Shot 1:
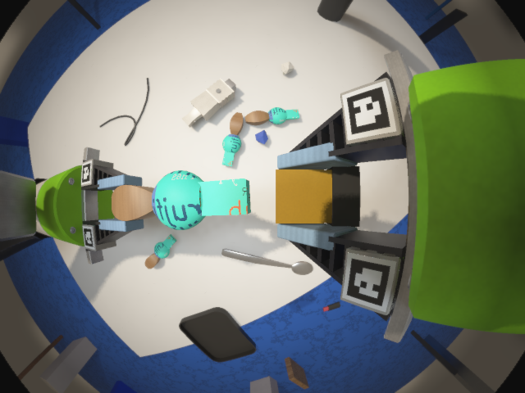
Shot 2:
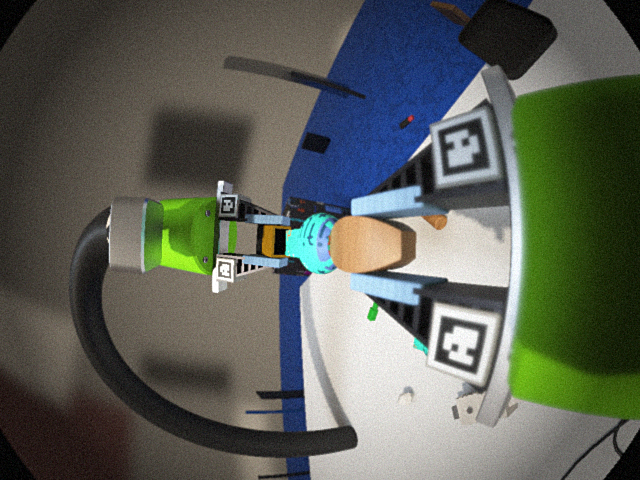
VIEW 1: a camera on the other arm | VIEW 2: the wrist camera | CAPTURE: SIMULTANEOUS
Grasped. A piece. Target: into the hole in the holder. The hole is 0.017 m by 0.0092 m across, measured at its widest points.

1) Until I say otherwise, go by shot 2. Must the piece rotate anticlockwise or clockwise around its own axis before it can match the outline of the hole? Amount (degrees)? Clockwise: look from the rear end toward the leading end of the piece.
1° clockwise
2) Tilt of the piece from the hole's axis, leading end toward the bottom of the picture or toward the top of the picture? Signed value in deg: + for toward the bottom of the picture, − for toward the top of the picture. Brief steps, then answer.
Leading end at (291, 243)
50 mm back along its center line: (339, 244)
If it were straight, that would be at (338, 250)
The difference has a component of 6.4 px toward the top of the picture
At about 2.33 px/mm, that's 6.4 / 2.33 = 2.7 mm
Its rear end leans asin(2.7 / 50) = 3° that way, so its leading end points toward the bottom of the picture
=> +3
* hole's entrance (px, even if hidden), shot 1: (276, 196)
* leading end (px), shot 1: (248, 196)
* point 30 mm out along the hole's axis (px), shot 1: (209, 196)
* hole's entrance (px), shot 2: (281, 241)
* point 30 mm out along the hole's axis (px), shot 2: (301, 245)
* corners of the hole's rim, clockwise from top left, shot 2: (275, 228), (288, 229), (286, 254), (273, 254)
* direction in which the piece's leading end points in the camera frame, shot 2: [-0.52, 0.00, 0.85]
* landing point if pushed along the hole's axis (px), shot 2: (283, 242)
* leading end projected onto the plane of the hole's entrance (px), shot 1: (276, 196)
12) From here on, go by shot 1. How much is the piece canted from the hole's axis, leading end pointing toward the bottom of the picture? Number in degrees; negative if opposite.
-3
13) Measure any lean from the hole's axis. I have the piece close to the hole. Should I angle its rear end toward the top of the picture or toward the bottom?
Top
